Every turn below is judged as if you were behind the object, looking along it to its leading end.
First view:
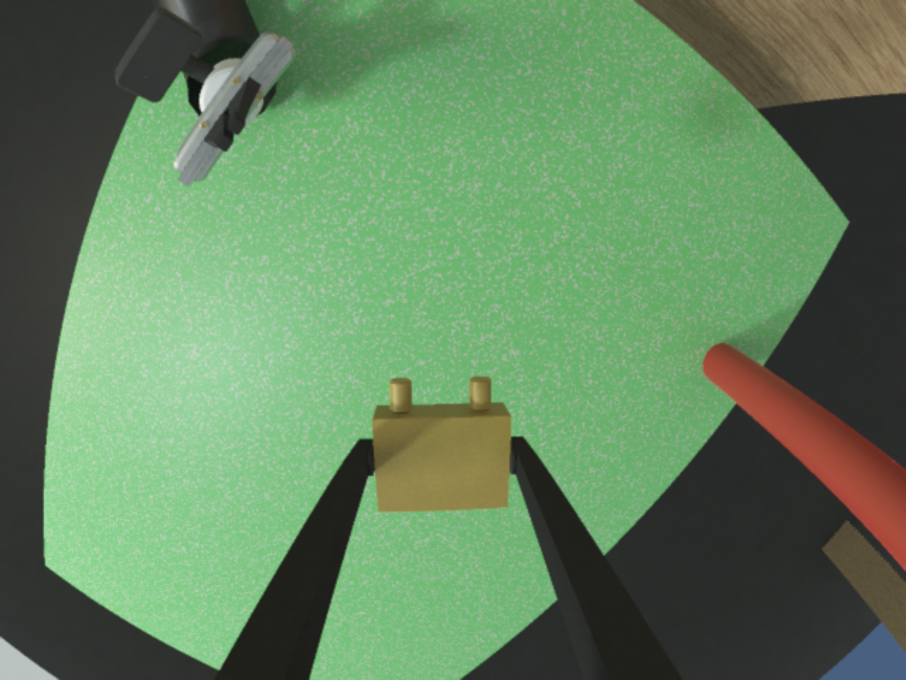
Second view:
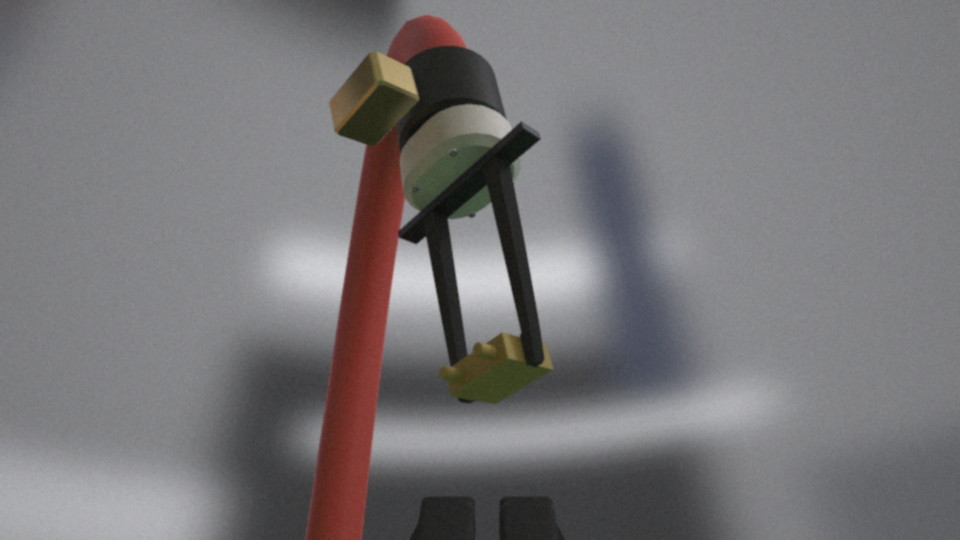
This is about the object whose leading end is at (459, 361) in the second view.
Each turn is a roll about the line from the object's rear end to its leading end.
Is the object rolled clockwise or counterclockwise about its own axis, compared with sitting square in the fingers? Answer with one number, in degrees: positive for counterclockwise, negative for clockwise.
-3
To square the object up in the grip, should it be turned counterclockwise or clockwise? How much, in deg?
counterclockwise, 3°
